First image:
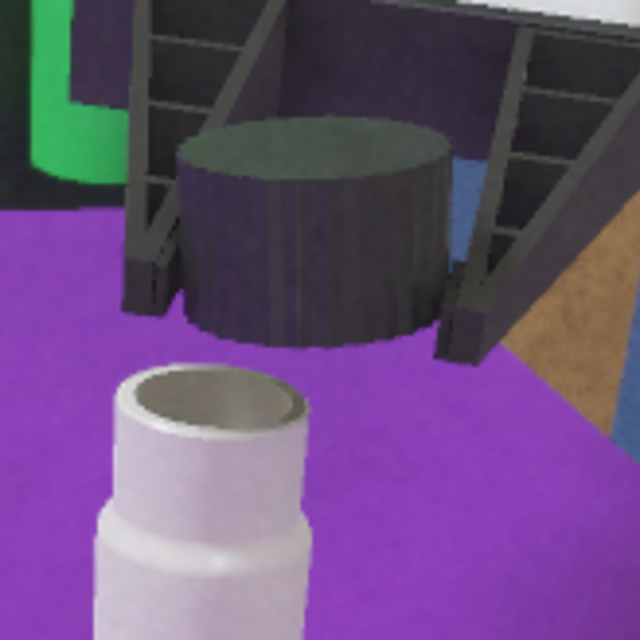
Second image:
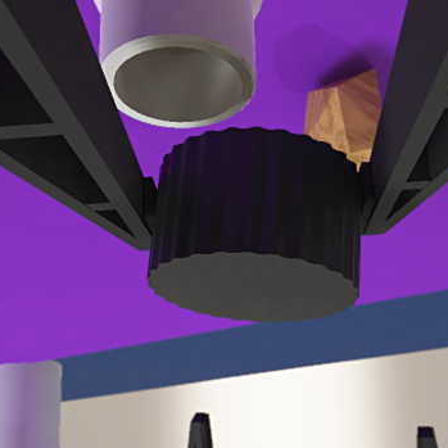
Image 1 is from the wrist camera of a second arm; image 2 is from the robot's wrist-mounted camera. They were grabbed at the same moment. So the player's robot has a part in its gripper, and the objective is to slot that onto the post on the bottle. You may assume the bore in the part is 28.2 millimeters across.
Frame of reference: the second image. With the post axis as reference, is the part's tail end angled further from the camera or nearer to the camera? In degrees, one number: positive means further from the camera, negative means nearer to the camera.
-1

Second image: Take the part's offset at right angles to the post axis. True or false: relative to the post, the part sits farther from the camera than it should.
True

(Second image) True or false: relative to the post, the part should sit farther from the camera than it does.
False

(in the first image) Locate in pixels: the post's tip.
(213, 397)

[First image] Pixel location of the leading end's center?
(315, 307)

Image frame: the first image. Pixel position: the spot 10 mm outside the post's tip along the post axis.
(218, 324)

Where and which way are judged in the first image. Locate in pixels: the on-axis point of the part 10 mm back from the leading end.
(314, 227)

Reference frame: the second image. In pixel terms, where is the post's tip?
(178, 87)

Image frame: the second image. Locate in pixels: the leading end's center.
(261, 181)

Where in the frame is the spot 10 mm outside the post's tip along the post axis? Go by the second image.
(178, 140)

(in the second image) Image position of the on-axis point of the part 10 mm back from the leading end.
(257, 236)

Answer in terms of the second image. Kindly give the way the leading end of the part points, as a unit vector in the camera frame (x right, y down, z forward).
[0.07, -0.95, 0.30]

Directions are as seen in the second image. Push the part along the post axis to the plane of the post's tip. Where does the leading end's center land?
(257, 101)

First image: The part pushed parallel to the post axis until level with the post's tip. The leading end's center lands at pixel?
(304, 423)
